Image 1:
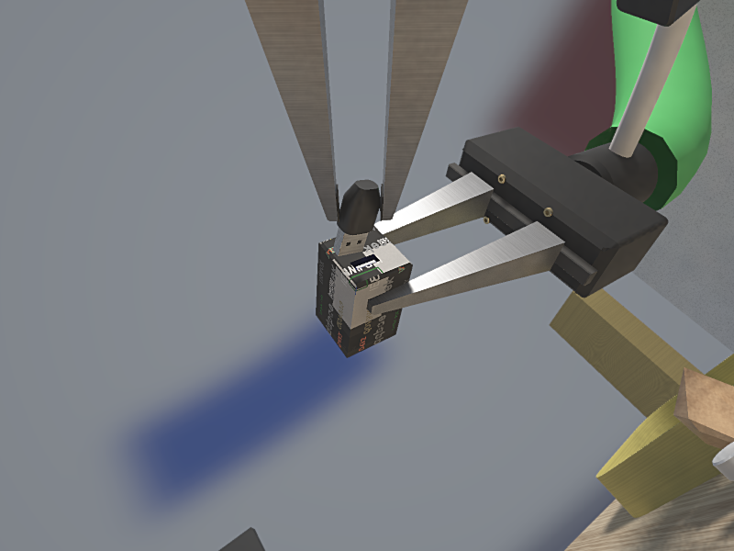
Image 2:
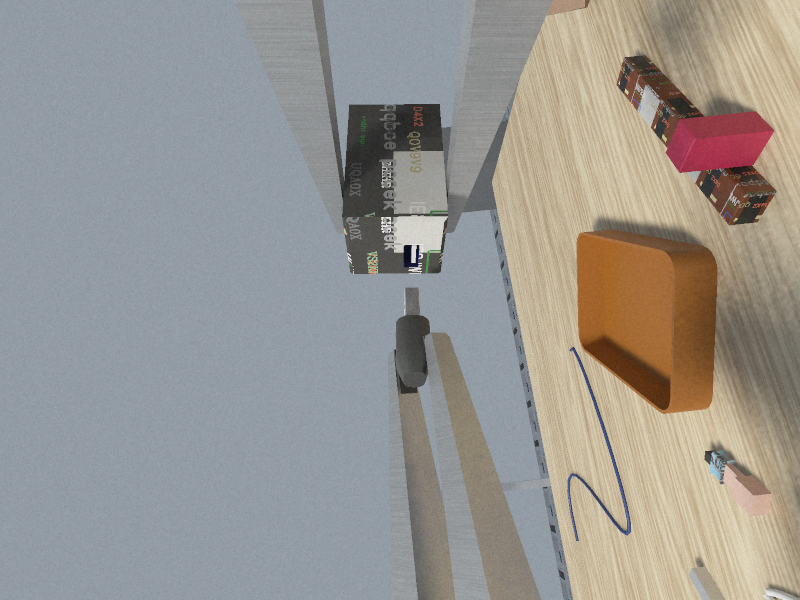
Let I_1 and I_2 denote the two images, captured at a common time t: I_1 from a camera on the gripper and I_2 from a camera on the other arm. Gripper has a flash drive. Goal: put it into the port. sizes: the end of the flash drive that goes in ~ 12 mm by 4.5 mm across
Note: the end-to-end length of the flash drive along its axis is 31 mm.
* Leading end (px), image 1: (347, 250)
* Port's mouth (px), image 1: (365, 261)
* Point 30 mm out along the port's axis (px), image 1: (373, 204)
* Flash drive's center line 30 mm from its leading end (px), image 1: (366, 186)
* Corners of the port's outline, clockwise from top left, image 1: (349, 262), (373, 253), (380, 260), (355, 270)
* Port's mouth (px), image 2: (411, 256)
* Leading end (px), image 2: (411, 298)
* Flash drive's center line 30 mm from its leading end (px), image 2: (414, 377)
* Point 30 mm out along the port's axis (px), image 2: (413, 340)
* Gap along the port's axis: 10.2 mm
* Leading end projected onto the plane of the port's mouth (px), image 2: (410, 272)
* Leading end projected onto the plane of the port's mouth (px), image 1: (345, 268)
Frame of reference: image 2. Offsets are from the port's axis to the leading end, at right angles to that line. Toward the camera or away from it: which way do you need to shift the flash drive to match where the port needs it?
Toward
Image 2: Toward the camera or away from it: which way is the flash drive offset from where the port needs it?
Away
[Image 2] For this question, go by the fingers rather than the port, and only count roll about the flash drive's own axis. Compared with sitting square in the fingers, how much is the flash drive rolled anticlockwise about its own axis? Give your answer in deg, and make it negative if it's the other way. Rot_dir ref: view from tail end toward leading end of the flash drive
33
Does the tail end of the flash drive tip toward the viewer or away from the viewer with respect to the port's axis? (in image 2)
Toward
